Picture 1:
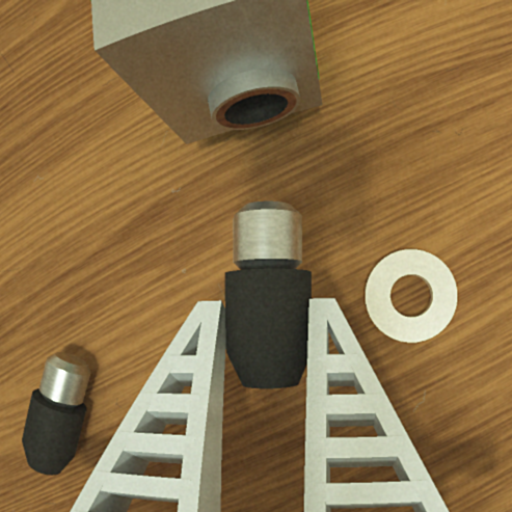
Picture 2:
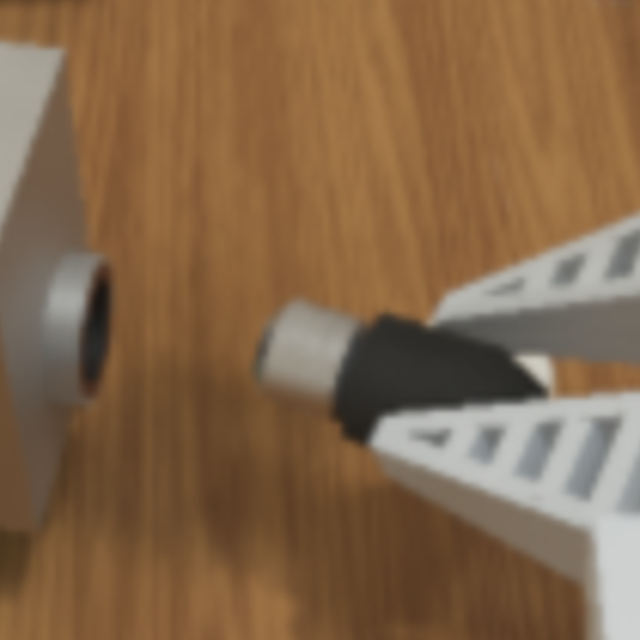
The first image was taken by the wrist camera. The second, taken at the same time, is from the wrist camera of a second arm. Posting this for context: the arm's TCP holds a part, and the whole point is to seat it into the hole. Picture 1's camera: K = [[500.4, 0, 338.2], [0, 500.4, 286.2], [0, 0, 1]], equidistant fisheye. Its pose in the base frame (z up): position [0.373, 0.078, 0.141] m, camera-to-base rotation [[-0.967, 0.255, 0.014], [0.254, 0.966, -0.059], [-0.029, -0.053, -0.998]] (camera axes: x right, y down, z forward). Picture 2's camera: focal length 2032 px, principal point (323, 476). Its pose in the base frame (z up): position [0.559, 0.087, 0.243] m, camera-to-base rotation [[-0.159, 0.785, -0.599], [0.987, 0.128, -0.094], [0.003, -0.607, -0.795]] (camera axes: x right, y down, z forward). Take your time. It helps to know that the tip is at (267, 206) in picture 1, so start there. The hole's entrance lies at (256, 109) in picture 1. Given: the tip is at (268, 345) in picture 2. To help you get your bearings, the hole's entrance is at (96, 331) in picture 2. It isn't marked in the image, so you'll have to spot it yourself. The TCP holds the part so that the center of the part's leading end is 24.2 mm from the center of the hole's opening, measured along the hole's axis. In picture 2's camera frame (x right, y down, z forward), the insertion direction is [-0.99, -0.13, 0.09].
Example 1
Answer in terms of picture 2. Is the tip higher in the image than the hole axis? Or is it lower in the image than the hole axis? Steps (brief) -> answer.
Tip at (268, 345), hole at (96, 331)
Gap along the axis ≈ 24.2 mm
Pushed straight in, it lands at (90, 324)
Its miss has a component of 6.5 px toward the top of the picture
Scale that way ≈ 7.35 px/mm
Offset = 6.5 / 7.35 = 0.9 mm
Answer: Higher
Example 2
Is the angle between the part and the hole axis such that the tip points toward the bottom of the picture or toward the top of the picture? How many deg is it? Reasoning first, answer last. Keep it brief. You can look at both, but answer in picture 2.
Tip at (268, 345)
20 mm back along its center line: (409, 389)
If it were straight, that would be at (418, 364)
The difference has a component of 26.4 px toward the bottom of the picture
At about 7.56 px/mm, that's 26.4 / 7.56 = 3.5 mm
Its back end leans asin(3.5 / 20) = 10° that way, so its tip points toward the top of the picture
Answer: Up, 10°
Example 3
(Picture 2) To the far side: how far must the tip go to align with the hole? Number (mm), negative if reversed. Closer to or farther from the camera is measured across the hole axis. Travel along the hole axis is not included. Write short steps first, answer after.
Picture 2: tip at (268, 345), hole at (96, 331)
Picture 1: tip at (267, 206), hole at (256, 109)
Let g be the gap along the axis, d the offset away from picture 2's camera, and s the offset downward in picture 2
s ≈ -0.9 mm
In picture 2 it looks 22.8 mm out along the axis: 0.98 g + 0.21 d = 22.8
In picture 1 it looks -2.5 mm across the axis (right is positive): 0.71 d - 0.7 s = -2.5
Solving: g = 24.2 mm, d = -4.4 mm
Answer: 4.4
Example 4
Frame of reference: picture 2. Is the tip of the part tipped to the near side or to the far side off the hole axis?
Far side
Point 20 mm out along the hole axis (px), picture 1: (275, 189)
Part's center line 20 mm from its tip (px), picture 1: (268, 301)
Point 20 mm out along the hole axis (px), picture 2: (241, 349)
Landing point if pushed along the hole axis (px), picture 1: (243, 105)
